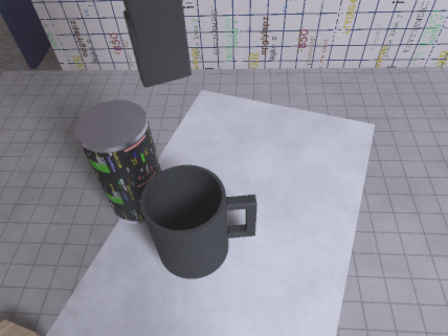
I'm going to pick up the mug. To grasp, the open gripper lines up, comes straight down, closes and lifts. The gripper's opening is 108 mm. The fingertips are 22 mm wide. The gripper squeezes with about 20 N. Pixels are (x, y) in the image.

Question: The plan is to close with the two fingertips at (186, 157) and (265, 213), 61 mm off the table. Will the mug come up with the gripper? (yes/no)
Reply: yes
